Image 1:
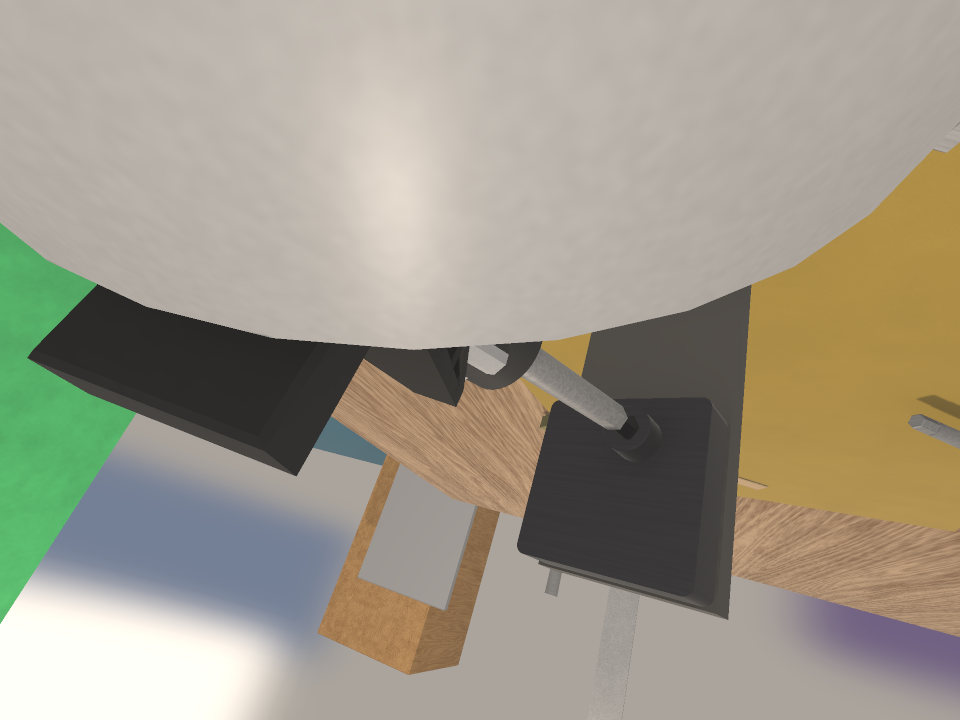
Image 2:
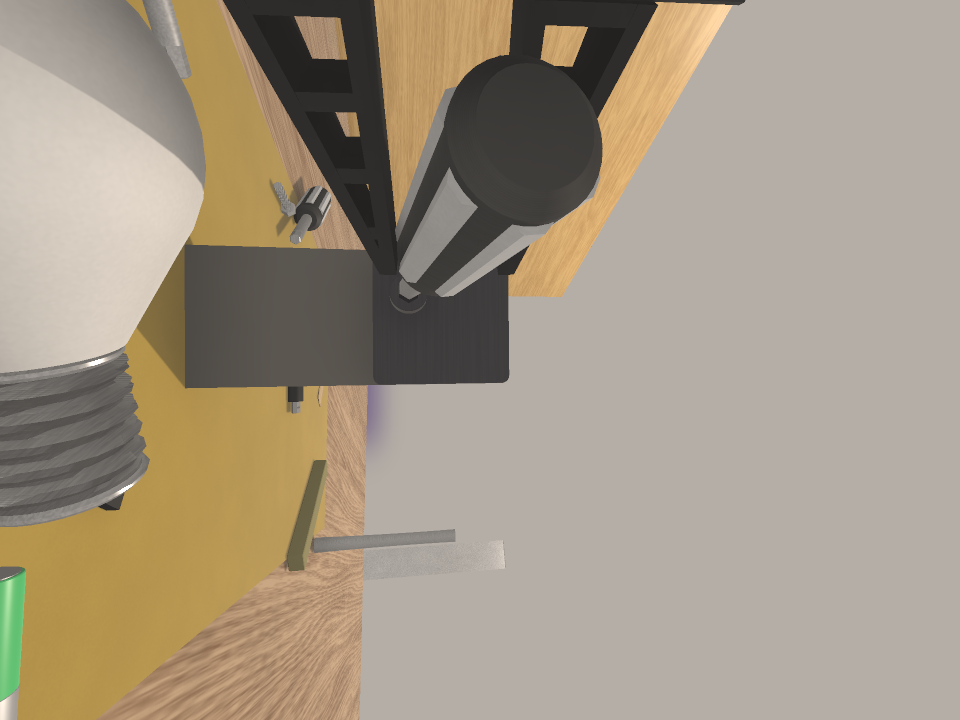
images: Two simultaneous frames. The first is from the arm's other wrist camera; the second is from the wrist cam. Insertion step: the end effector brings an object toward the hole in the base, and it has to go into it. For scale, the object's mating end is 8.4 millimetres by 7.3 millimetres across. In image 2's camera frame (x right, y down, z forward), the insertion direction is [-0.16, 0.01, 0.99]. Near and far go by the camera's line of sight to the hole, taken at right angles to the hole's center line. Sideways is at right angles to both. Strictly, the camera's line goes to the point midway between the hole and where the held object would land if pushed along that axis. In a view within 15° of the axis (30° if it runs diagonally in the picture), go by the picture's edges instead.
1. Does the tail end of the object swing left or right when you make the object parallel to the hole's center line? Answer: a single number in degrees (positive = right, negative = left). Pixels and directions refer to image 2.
-7
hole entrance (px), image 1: [625, 427]
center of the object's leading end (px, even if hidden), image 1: [615, 418]
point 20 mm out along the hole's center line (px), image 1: [595, 399]
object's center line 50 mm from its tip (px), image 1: [516, 352]
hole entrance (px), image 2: [408, 291]
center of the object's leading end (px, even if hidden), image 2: [409, 288]
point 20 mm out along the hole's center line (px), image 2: [409, 283]
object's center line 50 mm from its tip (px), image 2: [432, 259]
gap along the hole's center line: 7.1 mm
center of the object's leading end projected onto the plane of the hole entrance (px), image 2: [408, 291]
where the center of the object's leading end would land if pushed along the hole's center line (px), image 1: [625, 427]
